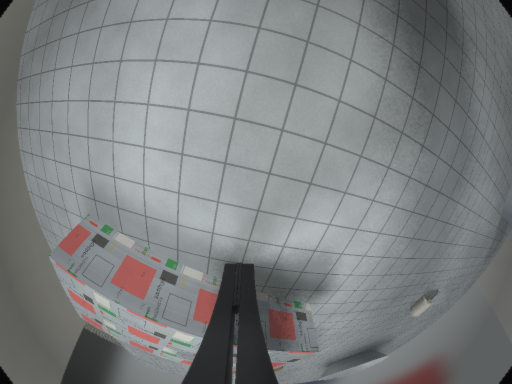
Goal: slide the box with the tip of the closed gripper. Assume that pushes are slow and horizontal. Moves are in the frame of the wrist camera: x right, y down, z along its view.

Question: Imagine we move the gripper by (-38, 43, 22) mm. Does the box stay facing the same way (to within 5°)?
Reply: Yes

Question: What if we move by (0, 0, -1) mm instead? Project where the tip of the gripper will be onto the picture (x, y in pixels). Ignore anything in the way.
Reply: (240, 268)

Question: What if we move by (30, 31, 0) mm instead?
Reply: (288, 310)
